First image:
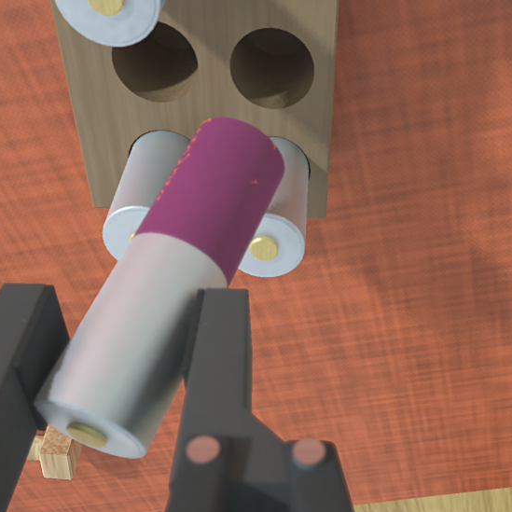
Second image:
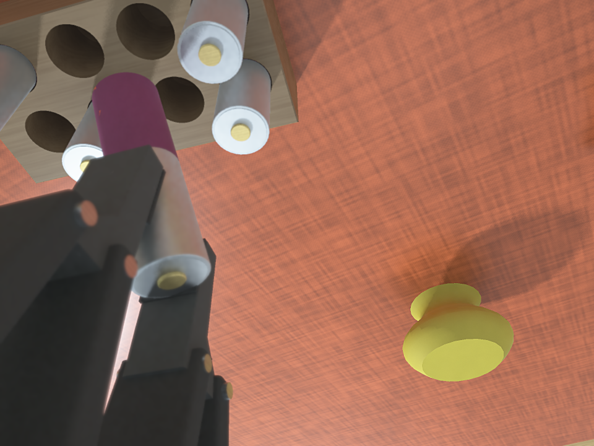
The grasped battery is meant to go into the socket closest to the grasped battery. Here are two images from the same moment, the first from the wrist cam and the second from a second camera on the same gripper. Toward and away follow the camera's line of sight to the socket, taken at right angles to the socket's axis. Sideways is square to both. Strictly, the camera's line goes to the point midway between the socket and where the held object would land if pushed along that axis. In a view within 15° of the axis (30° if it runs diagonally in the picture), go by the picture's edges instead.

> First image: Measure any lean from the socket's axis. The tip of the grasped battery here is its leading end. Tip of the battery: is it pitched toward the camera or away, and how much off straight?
Toward, 18°

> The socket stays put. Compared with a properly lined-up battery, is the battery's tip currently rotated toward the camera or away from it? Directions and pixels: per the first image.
The tip is rotated 18° toward the camera.

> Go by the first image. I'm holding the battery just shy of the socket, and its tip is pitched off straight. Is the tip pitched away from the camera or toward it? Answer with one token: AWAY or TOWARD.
TOWARD

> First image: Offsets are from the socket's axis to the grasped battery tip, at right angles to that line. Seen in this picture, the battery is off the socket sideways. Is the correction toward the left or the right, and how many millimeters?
Toward the right, 4.4 mm

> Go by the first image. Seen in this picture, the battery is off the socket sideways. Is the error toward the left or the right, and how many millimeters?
Toward the left, 4.4 mm

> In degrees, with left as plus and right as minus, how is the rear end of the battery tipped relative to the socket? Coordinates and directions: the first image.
+15°

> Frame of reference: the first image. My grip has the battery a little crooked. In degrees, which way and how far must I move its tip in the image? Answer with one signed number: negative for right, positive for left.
15°
